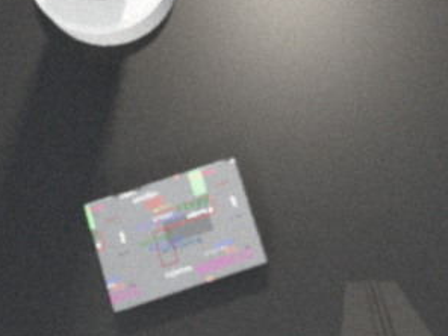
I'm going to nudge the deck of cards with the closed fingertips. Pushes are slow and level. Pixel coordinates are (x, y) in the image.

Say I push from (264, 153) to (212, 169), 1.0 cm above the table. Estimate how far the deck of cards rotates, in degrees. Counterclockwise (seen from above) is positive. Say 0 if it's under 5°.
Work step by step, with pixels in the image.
In the image, it goes mostly left.
The center of mass is at (178, 234).
The push's line passes above the center of mass.
Pushing left, above the center of mass, turns it counterclockwise.
Answer: 12
